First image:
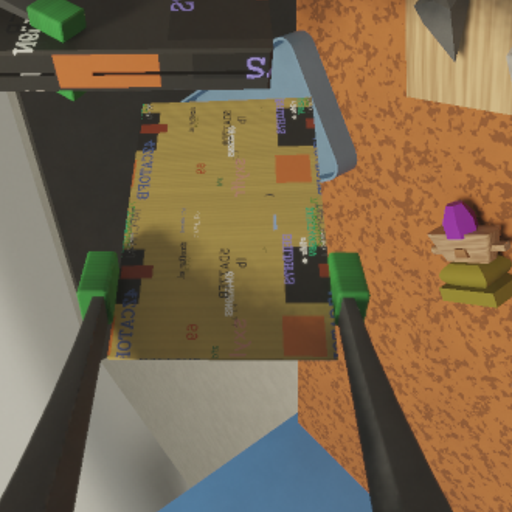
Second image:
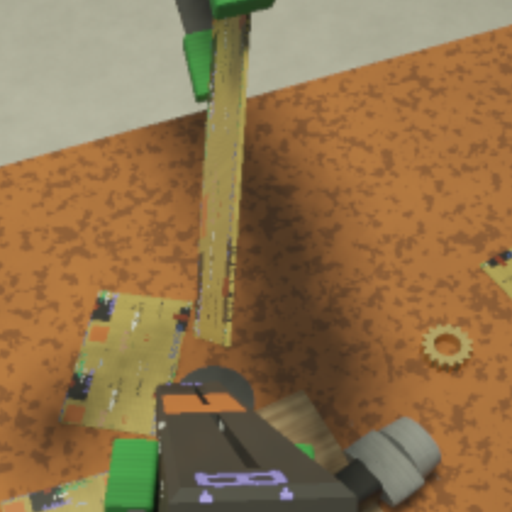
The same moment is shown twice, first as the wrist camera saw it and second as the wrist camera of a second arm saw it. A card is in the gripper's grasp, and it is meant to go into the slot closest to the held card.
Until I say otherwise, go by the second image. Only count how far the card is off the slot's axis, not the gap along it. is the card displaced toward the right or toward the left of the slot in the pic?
toward the right

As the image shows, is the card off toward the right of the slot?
Yes

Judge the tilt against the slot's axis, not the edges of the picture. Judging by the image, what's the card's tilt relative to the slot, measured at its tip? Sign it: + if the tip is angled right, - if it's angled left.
-5°

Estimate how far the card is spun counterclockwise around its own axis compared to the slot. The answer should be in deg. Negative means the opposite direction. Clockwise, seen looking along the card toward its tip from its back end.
+4

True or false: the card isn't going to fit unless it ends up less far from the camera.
True

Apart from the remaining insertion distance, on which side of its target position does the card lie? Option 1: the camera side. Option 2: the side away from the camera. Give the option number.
2

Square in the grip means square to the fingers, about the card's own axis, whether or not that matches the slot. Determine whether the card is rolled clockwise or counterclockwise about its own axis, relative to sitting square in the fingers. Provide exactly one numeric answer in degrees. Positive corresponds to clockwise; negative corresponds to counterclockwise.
-4
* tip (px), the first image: x=226, y=101
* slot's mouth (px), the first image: x=174, y=73
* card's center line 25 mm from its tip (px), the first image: x=224, y=160
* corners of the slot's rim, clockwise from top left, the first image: x=94, y=72, x=255, y=70, x=255, y=74, x=95, y=75
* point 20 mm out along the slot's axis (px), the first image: x=171, y=112
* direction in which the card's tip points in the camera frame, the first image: [0.04, -0.82, 0.57]
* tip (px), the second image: x=209, y=341
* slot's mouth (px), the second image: x=198, y=392
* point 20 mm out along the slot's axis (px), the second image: x=195, y=293
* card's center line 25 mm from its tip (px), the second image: x=216, y=226
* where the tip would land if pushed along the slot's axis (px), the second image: x=210, y=386
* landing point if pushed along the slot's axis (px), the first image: x=226, y=81

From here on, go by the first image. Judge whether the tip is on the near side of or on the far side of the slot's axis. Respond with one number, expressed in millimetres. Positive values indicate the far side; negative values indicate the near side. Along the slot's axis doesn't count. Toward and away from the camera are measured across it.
+2.6

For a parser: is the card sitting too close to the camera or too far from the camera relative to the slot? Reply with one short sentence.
It is too far from the camera.
